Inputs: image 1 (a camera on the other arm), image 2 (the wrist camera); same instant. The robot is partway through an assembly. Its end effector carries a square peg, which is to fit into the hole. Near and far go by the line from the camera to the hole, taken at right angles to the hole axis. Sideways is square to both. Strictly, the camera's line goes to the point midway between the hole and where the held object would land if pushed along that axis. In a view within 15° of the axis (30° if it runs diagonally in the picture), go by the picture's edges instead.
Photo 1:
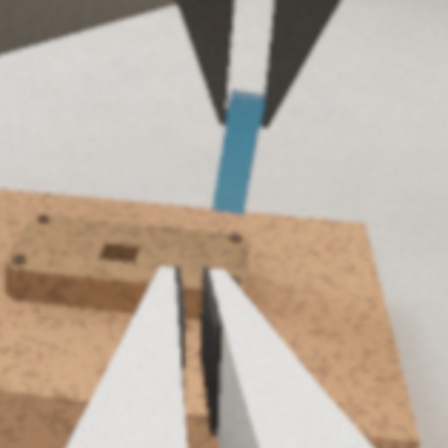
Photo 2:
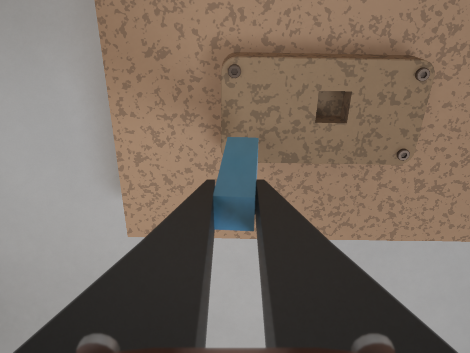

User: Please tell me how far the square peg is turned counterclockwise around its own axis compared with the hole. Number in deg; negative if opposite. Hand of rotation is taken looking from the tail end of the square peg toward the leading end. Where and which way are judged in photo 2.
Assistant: 1
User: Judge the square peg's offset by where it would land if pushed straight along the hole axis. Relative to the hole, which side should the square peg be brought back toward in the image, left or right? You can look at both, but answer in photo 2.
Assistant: Right
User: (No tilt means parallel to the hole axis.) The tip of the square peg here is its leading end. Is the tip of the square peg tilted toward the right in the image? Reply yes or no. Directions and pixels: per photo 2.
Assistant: yes
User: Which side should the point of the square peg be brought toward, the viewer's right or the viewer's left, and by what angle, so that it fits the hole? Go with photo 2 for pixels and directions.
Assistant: The viewer's left, 5°
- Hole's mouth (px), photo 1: [119, 253]
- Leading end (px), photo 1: [228, 207]
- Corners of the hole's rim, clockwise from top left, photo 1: [104, 242], [140, 246], [135, 263], [97, 259]
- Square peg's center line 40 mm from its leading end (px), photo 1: [246, 101]
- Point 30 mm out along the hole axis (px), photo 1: [122, 176]
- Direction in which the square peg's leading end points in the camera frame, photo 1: [-0.13, 0.93, 0.34]
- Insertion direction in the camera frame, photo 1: [-0.04, 0.92, 0.38]
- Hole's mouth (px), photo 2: [333, 107]
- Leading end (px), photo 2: [242, 151]
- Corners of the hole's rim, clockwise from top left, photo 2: [318, 90], [352, 91], [346, 123], [315, 122]
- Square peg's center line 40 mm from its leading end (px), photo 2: [234, 209]
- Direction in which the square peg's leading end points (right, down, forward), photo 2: [0.08, -0.48, 0.87]
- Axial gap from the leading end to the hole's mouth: 16 mm
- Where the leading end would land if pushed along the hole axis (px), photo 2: [242, 136]
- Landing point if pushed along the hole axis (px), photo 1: [224, 246]
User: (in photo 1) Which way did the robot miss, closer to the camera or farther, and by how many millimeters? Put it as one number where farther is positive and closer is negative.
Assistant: +11 mm
